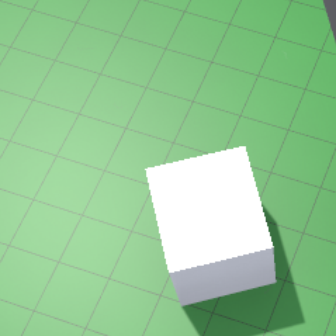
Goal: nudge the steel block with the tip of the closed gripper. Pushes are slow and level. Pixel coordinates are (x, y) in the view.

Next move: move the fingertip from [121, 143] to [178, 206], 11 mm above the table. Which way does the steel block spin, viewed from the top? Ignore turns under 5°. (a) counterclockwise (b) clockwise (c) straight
a
